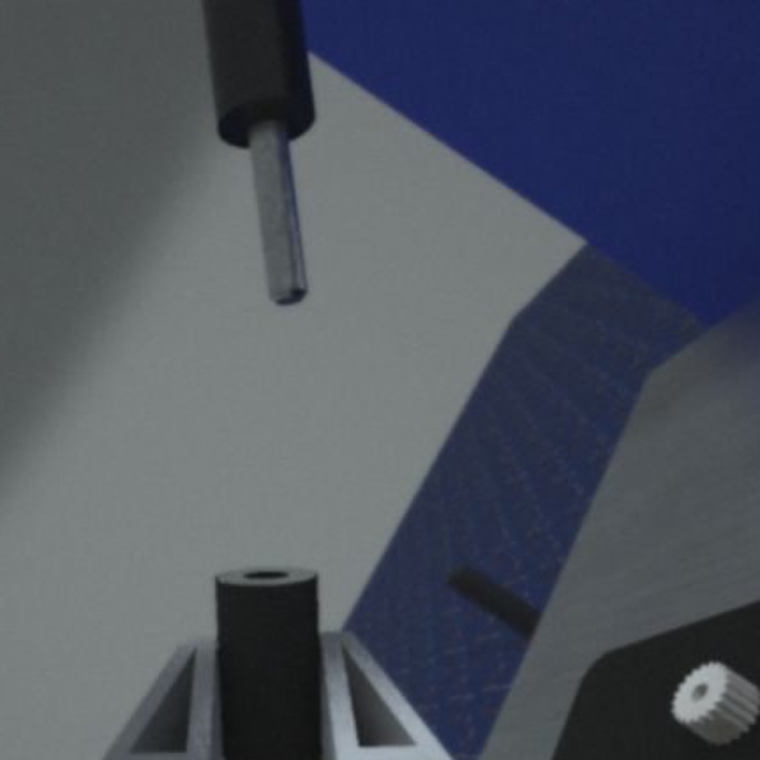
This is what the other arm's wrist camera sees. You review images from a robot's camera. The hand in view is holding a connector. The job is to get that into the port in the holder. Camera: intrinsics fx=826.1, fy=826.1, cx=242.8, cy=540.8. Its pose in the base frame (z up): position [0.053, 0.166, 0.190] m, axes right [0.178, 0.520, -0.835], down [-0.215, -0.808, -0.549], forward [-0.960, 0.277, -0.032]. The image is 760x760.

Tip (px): (289,301)
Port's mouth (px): (266,575)
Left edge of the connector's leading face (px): (275,303)
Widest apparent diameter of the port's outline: 46 px
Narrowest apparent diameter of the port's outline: 8 px
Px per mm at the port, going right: 9.7
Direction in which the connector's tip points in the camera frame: [0.13, 0.99, -0.01]
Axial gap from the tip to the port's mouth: 27.5 mm
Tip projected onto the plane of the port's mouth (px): (297,571)
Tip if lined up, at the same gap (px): (256,299)

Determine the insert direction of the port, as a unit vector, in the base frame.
[-0.34, -0.74, -0.58]

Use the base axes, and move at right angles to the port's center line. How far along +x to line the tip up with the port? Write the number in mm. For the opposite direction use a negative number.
1.0

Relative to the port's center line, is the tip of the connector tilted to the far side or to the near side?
Near side

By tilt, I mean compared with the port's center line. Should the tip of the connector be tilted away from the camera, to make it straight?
Yes

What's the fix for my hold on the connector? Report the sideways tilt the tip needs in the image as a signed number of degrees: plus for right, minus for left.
-6°

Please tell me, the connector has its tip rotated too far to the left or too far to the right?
Too far to the right.

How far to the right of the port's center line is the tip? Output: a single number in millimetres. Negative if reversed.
3.2

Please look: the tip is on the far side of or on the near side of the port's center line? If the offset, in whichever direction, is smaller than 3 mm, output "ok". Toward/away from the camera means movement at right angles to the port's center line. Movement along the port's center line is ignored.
ok

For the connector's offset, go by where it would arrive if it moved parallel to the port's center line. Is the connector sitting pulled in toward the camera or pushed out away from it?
Pushed out away from the camera, 1.9 mm.
